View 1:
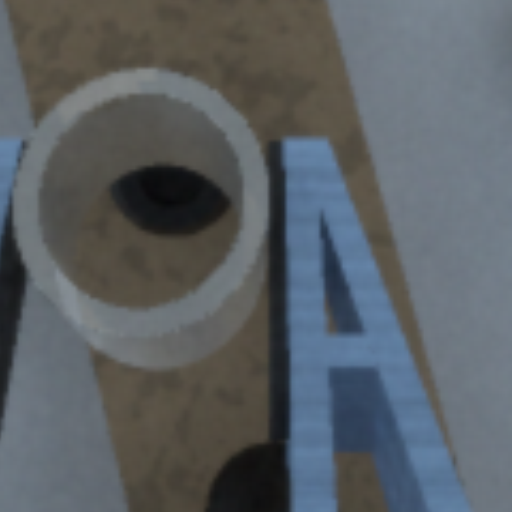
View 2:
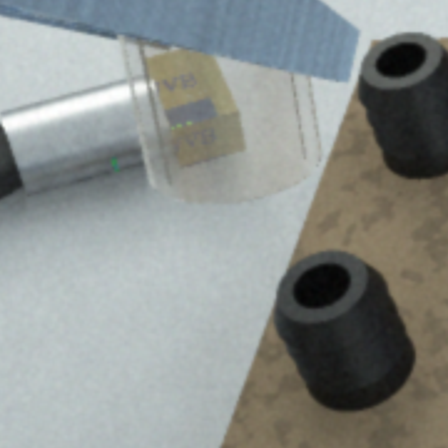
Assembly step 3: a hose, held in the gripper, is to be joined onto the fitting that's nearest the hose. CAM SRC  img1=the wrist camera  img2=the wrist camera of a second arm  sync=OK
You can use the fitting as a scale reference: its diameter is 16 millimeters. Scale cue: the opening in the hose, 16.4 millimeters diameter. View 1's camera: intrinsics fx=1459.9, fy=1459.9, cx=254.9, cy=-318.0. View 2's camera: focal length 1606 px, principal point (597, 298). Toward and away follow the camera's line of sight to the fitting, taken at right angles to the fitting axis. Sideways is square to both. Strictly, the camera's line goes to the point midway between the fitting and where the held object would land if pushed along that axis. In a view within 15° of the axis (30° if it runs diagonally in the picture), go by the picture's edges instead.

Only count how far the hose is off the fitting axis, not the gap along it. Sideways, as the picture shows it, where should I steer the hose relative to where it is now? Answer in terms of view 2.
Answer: Further right
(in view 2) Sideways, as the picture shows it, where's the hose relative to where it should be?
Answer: Too far left
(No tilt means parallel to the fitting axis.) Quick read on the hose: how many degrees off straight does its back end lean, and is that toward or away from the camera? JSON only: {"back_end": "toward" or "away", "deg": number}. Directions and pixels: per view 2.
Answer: {"back_end": "away", "deg": 13}
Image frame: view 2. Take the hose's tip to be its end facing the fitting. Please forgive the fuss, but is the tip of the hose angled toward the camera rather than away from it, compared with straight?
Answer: Yes
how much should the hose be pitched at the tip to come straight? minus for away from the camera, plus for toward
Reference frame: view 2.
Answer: -13°
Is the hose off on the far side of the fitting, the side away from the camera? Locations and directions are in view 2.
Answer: No
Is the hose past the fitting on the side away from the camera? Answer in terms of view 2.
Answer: No
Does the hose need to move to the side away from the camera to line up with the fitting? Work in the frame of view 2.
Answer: Yes
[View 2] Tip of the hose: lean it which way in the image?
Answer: Right
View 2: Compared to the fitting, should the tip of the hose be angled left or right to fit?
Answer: Right.
